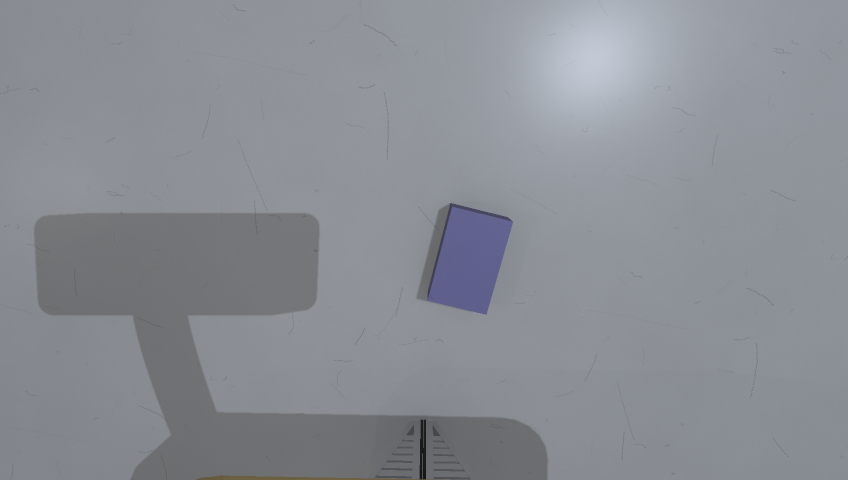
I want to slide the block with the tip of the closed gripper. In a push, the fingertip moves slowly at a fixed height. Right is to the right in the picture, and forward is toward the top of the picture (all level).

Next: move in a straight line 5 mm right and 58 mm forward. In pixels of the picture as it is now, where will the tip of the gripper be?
[437, 272]

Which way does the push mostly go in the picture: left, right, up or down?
up

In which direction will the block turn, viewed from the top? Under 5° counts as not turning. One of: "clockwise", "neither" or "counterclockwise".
clockwise
